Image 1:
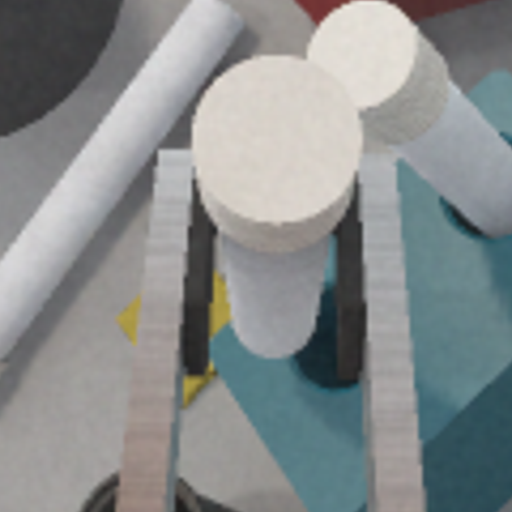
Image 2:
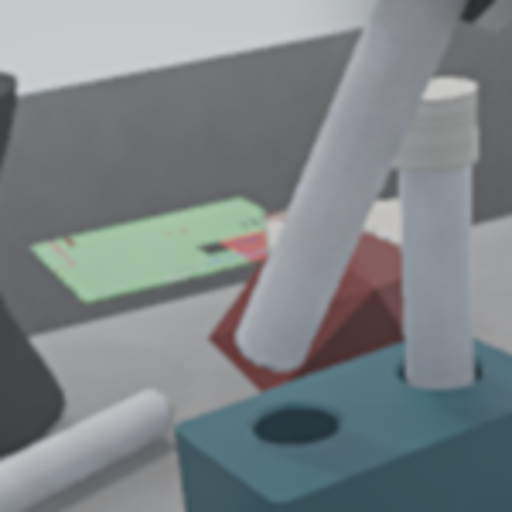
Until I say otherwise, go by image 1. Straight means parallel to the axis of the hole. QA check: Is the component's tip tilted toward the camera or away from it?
The tip is tilted 24.7° away from the camera.

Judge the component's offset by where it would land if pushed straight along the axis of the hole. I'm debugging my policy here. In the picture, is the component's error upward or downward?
Downward

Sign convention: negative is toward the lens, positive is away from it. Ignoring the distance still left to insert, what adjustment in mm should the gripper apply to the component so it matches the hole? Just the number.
-3.6
